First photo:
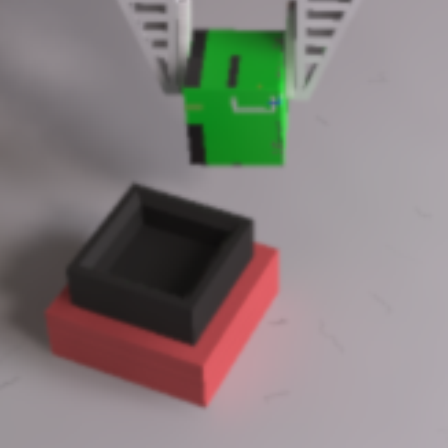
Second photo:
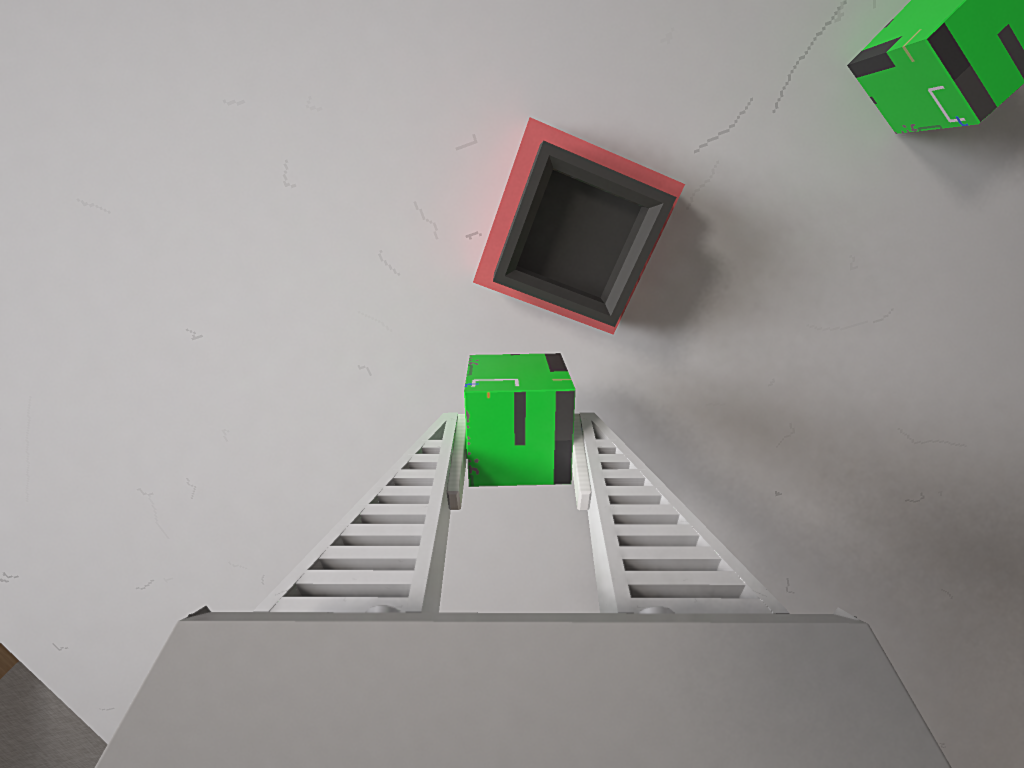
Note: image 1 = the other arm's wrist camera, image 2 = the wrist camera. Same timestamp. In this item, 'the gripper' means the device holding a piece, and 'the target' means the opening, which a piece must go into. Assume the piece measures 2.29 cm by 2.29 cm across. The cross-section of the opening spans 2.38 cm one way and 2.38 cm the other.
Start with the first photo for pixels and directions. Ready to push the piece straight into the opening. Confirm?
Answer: No. Roll the piece 21.1° clockwise, as seen from its rear end. Shift the piece 20.5 mm left and 36.3 mm toward the camera. Then push it straight in.
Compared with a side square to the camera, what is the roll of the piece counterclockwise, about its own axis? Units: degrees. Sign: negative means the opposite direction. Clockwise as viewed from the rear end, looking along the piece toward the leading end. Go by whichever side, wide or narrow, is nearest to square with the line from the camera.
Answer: -6.9
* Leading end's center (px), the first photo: (240, 135)
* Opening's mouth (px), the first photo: (161, 243)
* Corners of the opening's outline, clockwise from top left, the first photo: (140, 198), (229, 225), (183, 292), (90, 262)
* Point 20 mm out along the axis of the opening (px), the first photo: (155, 179)
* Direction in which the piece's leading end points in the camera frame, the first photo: [0.04, 0.73, 0.68]
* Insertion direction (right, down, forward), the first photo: [0.01, 0.75, 0.66]
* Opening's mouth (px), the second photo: (581, 240)
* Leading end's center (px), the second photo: (515, 395)
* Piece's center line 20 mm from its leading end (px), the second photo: (519, 430)
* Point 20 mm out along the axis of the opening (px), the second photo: (596, 252)
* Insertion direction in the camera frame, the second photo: [-0.01, -0.39, 0.92]
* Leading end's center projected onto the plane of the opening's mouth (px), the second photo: (515, 394)
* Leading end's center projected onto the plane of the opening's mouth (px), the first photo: (240, 137)
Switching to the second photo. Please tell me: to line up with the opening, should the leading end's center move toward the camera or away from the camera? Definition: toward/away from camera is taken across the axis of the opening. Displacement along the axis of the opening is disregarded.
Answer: Toward
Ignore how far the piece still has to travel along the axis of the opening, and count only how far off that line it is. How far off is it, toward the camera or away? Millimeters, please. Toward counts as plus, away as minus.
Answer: -33.0 mm
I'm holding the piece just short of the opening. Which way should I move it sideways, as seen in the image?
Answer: Right.
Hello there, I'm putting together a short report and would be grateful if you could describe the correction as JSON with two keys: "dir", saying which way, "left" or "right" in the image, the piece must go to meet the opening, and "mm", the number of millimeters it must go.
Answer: {"dir": "right", "mm": 25.6}
